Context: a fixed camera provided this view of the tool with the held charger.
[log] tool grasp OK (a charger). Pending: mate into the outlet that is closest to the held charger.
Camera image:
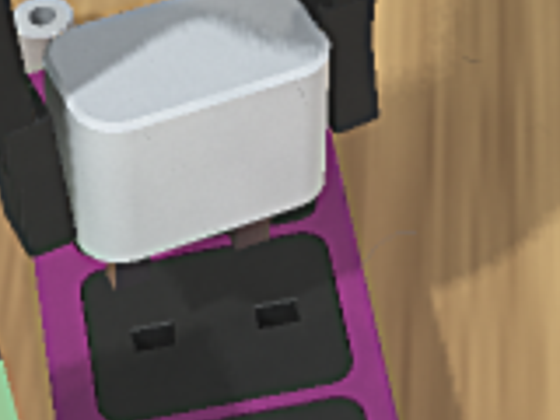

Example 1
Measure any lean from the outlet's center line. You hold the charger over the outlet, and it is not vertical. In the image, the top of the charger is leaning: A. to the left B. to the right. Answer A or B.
B
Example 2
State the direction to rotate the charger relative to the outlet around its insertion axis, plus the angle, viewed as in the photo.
clockwise, 16°
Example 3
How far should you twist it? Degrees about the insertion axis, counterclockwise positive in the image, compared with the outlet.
-16
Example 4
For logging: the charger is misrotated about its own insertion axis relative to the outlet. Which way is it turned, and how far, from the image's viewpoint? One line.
counterclockwise 16 degrees
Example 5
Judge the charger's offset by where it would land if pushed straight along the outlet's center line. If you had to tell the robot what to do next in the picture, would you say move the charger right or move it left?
I'd say move it right.
